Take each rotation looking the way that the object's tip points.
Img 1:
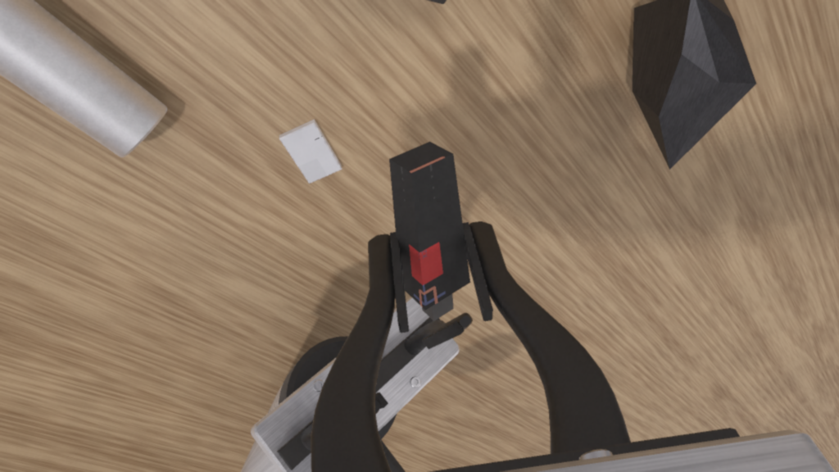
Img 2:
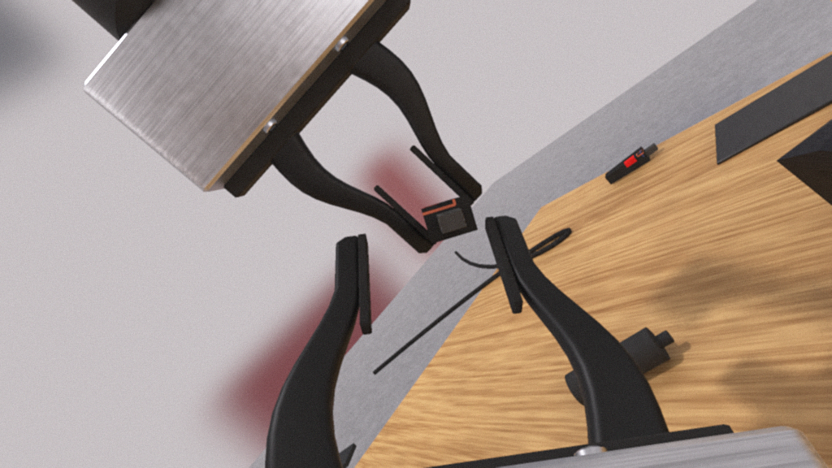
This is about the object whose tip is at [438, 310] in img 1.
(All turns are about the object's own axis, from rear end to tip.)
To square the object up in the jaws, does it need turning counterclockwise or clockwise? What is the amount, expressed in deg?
Clockwise, 30°
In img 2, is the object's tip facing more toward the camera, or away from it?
Toward
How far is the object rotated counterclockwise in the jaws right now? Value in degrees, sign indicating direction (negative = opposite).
30
